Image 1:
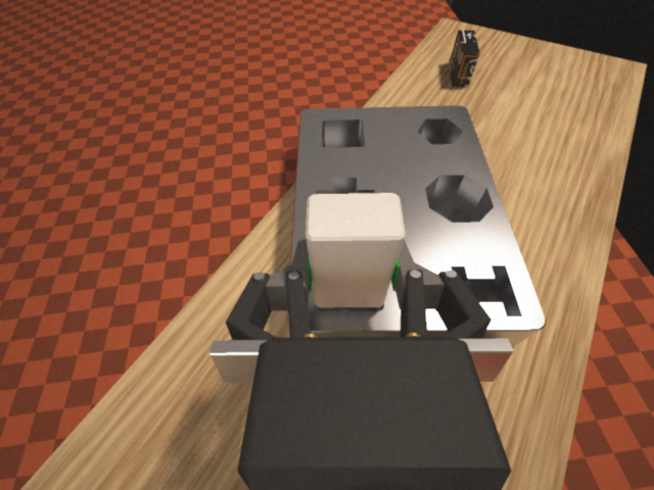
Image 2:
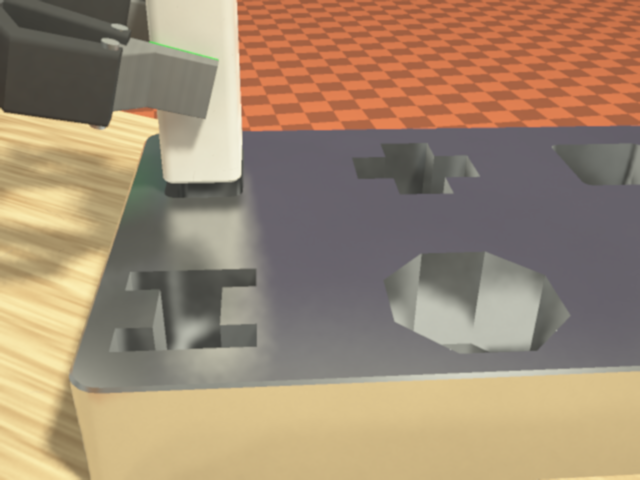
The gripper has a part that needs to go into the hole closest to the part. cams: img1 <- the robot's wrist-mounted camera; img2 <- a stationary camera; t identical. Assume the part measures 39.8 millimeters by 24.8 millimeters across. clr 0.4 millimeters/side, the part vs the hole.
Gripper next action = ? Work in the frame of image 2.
It's lined up and straight, so push it straight in.
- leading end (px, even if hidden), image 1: [348, 288]
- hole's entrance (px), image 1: [349, 291]
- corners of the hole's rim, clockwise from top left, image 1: [315, 273], [381, 272], [384, 311], [314, 311]
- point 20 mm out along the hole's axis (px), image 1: [350, 275]
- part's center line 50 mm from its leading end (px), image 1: [352, 240]
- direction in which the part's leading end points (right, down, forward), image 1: [0.02, 0.53, 0.85]
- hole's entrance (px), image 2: [206, 170]
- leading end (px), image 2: [205, 158]
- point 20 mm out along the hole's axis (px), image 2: [202, 116]
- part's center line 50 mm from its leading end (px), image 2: [195, 10]
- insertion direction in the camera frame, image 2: [-0.02, 0.86, 0.51]
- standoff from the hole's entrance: 4 mm
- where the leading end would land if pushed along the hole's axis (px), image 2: [206, 170]
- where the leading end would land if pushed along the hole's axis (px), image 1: [348, 291]
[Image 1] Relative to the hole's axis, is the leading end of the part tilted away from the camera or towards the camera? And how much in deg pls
0°
